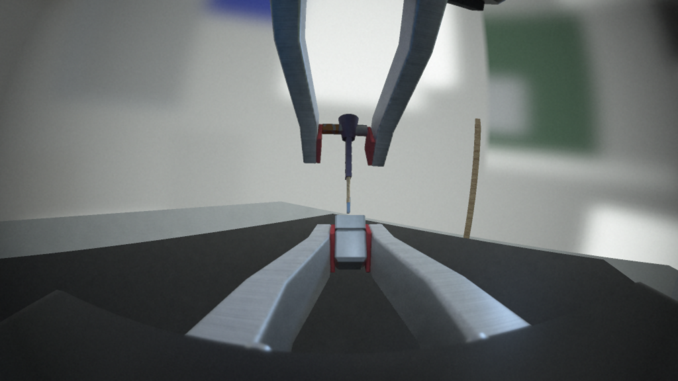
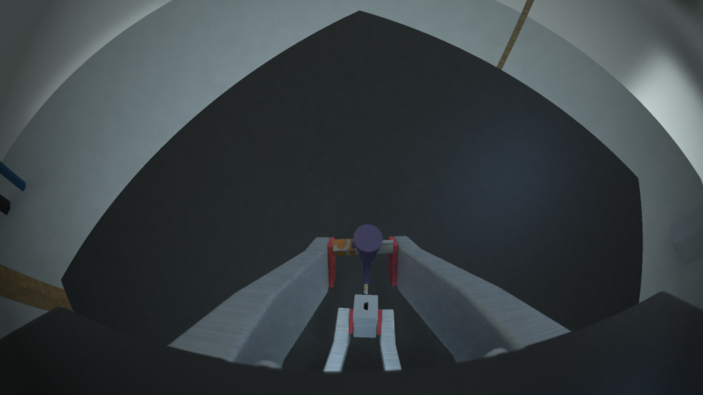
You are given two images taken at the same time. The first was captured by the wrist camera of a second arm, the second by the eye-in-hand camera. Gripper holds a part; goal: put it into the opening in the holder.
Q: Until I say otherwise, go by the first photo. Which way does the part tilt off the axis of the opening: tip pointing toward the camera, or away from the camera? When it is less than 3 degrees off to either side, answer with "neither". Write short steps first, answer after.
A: Tip at (348, 213)
50 mm back along its center line: (348, 132)
If it were straight, that would be at (347, 147)
The difference has a component of 17.8 px toward the camera
At about 1.03 px/mm, that's 17.8 / 1.03 = 17.3 mm
Its tail end leans asin(17.3 / 50) = 20° that way, so its tip points away from the camera
Answer: Away
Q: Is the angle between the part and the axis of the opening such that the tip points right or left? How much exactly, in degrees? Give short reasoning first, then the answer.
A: Tip at (348, 213)
50 mm back along its center line: (348, 132)
If it were straight, that would be at (347, 147)
The difference has a component of 1.6 px right
At about 1.53 px/mm, that's 1.6 / 1.53 = 1.0 mm
Its tail end leans asin(1.0 / 50) = 1° that way, so its tip points left
Answer: Left, 1 degree
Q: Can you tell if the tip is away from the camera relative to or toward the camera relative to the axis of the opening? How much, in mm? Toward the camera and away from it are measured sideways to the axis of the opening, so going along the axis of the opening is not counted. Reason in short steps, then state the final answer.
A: The first photo: tip at (348, 213), opening at (349, 222)
The second photo: tip at (365, 290), opening at (365, 306)
Let g be the gap along the axis, d the offset away from the first photo's camera, and s the offset to the right in the first photo
s ≈ -0.7 mm
In the first photo it looks 5.6 mm out along the axis: 0.91 g - 0.41 d = 5.6
In the second photo it looks 9.8 mm out along the axis: 0.65 g + 0.76 d - 0.03 s = 9.8
Solving: g = 8.6 mm, d = 5.5 mm
Answer: Away, 5.5 mm
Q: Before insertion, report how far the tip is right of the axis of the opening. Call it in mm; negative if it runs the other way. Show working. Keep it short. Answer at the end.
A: Tip at (348, 213), opening at (349, 222)
Gap along the axis ≈ 8.6 mm
Pushed straight in, it lands at (348, 227)
Its miss has a component of 1.3 px left
Scale that way ≈ 1.81 px/mm
Offset = 1.3 / 1.81 = 0.7 mm
Answer: -0.7
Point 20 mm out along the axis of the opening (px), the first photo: (349, 191)
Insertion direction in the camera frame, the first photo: [0.00, 0.87, -0.50]
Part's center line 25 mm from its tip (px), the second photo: (366, 273)
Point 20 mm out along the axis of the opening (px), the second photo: (366, 284)
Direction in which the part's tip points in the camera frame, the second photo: [0.02, 0.67, 0.74]
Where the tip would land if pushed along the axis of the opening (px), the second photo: (365, 299)
